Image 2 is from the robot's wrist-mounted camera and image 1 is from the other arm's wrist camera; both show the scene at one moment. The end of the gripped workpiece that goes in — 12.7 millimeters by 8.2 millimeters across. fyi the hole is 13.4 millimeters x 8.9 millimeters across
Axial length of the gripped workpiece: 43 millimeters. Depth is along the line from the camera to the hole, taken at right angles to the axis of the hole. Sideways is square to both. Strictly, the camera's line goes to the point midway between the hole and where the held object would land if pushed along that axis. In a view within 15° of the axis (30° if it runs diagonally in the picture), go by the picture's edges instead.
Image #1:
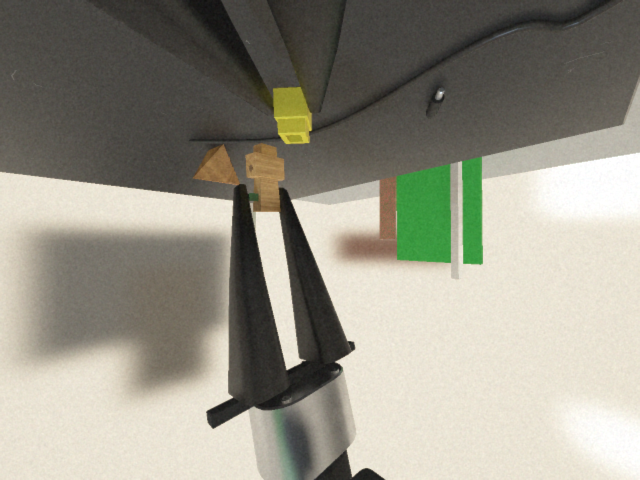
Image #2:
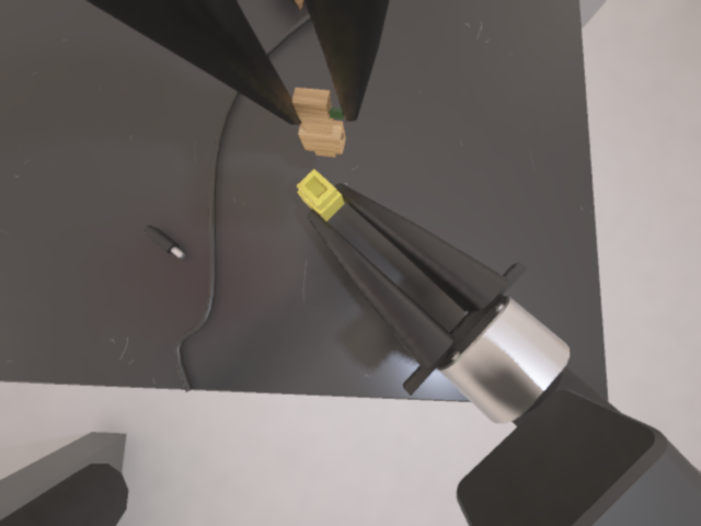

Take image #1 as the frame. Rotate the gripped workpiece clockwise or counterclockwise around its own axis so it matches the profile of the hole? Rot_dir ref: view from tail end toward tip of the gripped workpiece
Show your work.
Across its tip, its midline runs from (257, 144) to (272, 148)
Matched to the hole, that would run from (262, 143) to (267, 149)
So it's rolled about 35° counterclockwise
Answer: Clockwise
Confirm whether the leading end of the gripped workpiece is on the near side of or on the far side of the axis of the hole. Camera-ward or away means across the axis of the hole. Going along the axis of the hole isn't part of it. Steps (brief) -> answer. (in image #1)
Image #1: tip at (265, 146), hole at (294, 138)
Image #2: tip at (327, 150), hole at (315, 186)
Let g be the gap along the axis, d the offset away from image #1's camera, and s the offset to the right in image #1
s ≈ -18.6 mm
In image #1 it looks 4.9 mm out along the axis: 0.96 g + 0.29 d + 0.02 s = 4.9
In image #2 it looks 16.4 mm out along the axis: 0.51 g + 0.86 d - 0.08 s = 16.4
Solving: g = 0.3 mm, d = 17.2 mm
Answer: Far side
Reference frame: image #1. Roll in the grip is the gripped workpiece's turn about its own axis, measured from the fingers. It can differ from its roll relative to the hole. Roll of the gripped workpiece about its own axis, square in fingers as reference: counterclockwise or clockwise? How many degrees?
10 deg clockwise
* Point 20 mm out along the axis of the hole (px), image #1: (295, 172)
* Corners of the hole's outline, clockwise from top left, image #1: (285, 135), (300, 134), (303, 141), (289, 142)
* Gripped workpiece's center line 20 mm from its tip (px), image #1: (266, 177)
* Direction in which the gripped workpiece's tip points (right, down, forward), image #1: [-0.01, -1.00, -0.09]
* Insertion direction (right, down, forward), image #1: [-0.01, -0.99, -0.11]
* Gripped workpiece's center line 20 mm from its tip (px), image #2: (320, 129)
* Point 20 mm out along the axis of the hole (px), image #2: (307, 169)
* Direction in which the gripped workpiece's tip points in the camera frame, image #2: [0.10, 0.18, 0.98]
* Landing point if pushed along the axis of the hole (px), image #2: (327, 150)
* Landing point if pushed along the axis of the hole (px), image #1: (265, 146)
